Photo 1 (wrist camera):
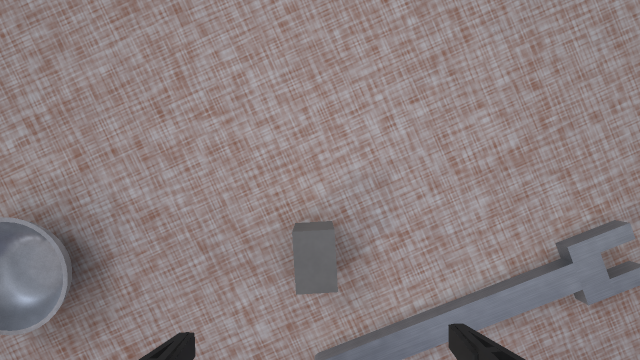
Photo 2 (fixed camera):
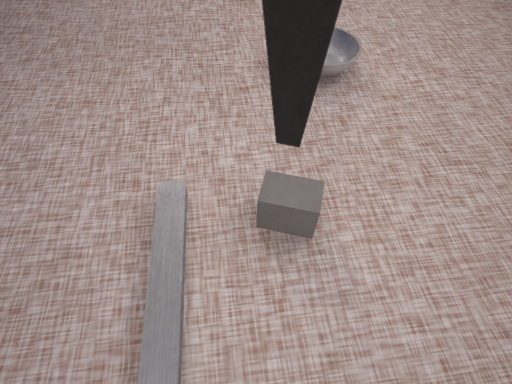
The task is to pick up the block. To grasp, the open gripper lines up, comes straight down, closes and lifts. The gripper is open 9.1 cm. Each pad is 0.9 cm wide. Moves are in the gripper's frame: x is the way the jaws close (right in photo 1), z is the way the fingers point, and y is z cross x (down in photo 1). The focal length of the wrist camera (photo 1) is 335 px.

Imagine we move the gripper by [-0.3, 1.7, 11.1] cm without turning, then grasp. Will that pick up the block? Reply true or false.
true
